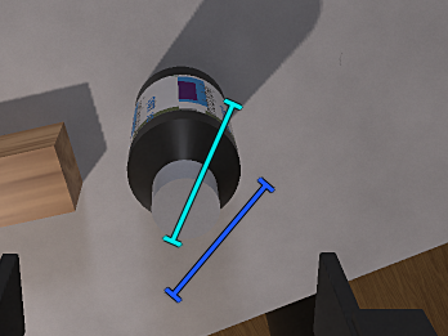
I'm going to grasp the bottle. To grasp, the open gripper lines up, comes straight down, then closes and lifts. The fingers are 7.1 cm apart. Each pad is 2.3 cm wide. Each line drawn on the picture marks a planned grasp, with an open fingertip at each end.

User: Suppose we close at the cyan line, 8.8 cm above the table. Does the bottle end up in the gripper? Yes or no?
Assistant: Yes
